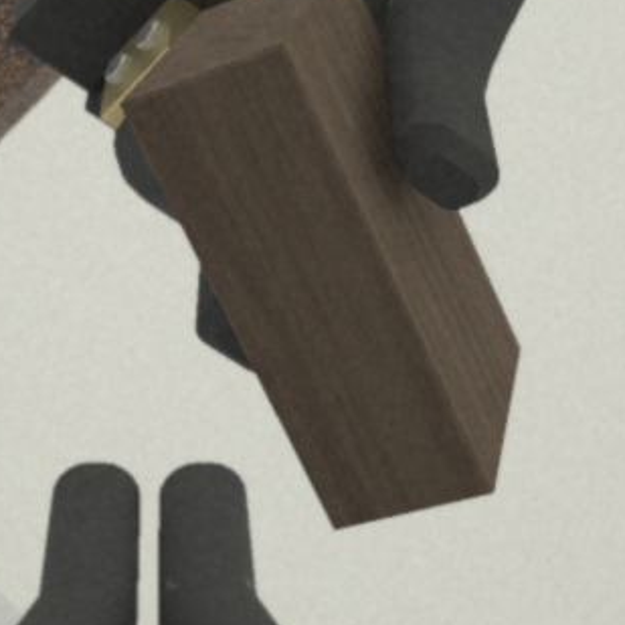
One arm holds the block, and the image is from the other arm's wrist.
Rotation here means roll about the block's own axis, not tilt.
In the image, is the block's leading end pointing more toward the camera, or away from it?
Toward
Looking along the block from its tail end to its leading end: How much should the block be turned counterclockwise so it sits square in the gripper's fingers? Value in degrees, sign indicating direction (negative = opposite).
-22.6
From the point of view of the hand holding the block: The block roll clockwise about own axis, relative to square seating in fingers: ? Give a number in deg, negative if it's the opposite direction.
-22.6
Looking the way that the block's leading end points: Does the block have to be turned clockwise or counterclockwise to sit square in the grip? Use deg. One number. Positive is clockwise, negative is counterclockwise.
22.6
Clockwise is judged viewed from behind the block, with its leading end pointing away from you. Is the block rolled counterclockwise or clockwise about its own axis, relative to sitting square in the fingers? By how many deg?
Counterclockwise, 22.6 degrees
